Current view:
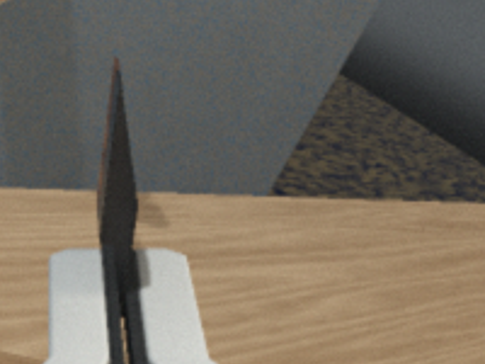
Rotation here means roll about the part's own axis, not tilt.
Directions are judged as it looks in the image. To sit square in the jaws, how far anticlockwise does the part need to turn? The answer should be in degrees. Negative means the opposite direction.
5
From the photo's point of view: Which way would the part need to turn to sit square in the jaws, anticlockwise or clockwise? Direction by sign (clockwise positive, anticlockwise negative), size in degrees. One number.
-5
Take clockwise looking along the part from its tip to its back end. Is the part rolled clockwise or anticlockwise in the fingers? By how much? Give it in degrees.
Anticlockwise, 5°
